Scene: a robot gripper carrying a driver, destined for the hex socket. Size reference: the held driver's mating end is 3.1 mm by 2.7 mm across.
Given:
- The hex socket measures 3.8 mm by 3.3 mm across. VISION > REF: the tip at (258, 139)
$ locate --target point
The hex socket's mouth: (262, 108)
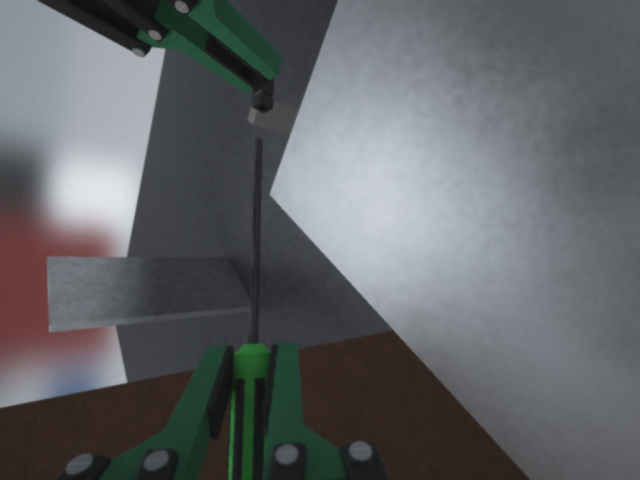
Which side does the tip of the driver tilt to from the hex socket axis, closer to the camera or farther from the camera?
farther
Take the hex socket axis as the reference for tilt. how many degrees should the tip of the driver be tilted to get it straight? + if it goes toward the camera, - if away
+10.6°
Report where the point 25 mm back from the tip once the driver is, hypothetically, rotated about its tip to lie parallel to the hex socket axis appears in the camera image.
(255, 200)
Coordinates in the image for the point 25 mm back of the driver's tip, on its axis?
(257, 196)
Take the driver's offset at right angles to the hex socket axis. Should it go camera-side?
No.
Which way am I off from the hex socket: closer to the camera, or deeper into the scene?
Closer to the camera.
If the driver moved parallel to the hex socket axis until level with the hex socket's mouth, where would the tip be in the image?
(260, 90)
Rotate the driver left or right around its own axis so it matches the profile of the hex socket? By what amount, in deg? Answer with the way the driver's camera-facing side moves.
Unclear from this view: probably between 28.0 degrees left and 31.0 degrees right. A closer look or another angle would help.
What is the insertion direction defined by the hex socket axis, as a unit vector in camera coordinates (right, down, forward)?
[0.01, -0.99, 0.17]
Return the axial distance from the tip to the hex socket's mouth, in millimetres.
21
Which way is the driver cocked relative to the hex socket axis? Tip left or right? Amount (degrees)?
1.0 degrees left
